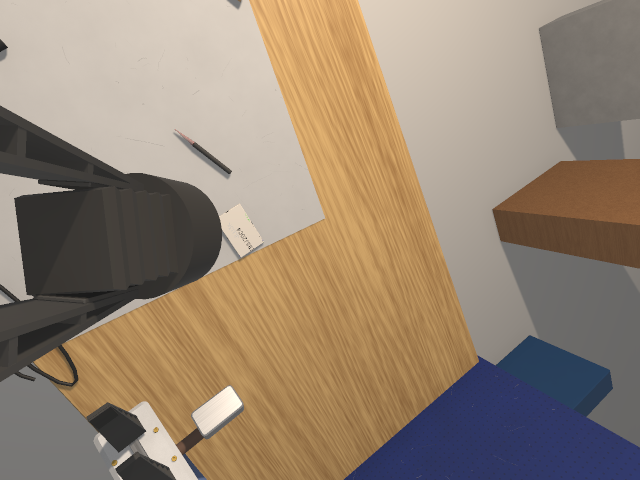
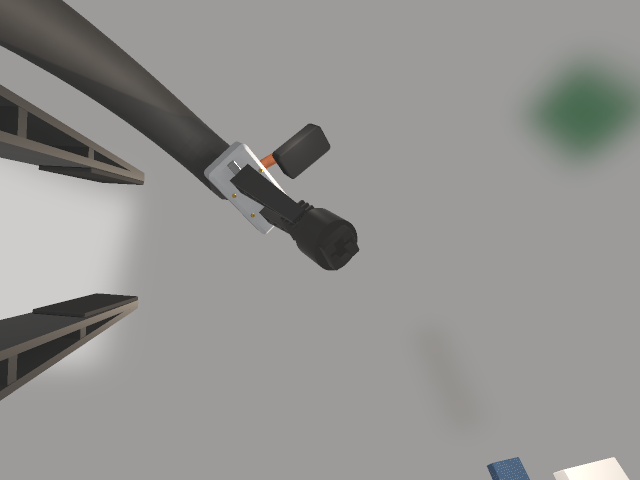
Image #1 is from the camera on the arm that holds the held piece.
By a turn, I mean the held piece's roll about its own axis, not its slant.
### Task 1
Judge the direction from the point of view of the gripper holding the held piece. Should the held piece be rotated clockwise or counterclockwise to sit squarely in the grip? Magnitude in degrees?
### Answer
8.2 degrees clockwise
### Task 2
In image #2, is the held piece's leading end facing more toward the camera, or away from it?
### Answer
toward
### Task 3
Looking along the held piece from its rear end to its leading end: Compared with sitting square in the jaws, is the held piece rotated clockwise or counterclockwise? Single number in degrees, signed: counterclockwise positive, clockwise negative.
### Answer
8.2
